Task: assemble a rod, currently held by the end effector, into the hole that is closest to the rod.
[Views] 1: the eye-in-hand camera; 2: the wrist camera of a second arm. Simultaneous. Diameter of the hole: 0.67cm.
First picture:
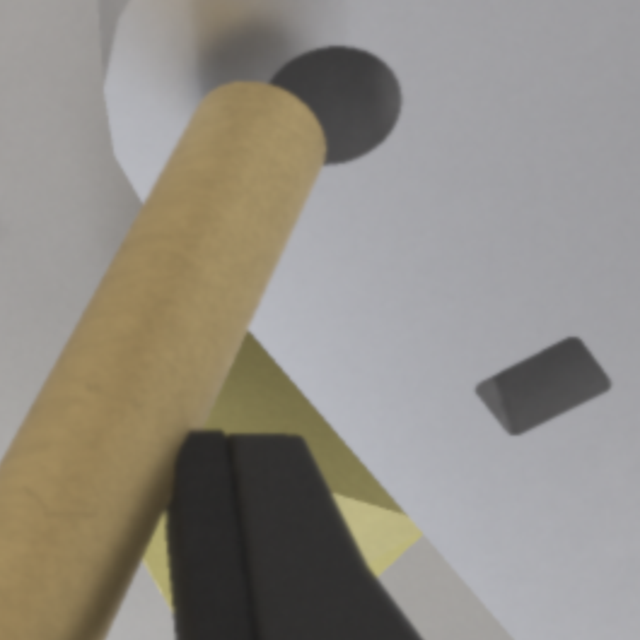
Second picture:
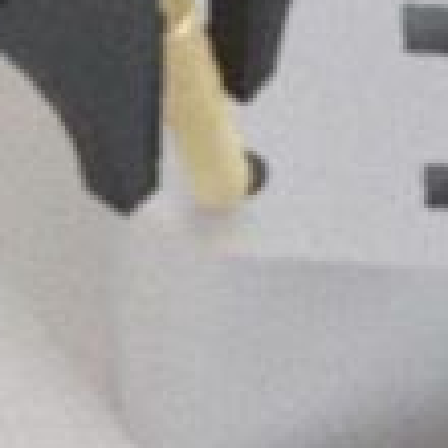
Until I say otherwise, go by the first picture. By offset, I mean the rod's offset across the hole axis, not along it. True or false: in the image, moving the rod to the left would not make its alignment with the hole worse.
False
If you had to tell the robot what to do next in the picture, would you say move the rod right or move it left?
I'd say move it right.
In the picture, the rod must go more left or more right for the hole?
More right
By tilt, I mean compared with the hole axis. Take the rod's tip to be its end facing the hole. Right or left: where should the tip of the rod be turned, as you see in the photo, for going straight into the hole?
left
